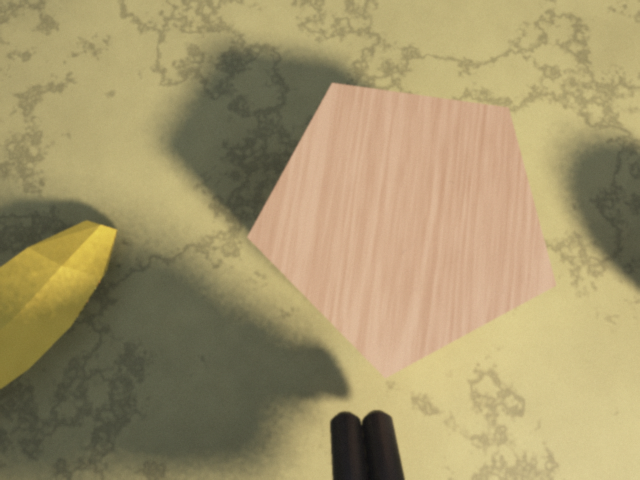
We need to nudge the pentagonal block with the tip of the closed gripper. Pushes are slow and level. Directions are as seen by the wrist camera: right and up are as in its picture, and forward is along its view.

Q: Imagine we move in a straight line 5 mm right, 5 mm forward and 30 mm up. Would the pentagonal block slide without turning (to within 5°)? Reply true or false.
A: true
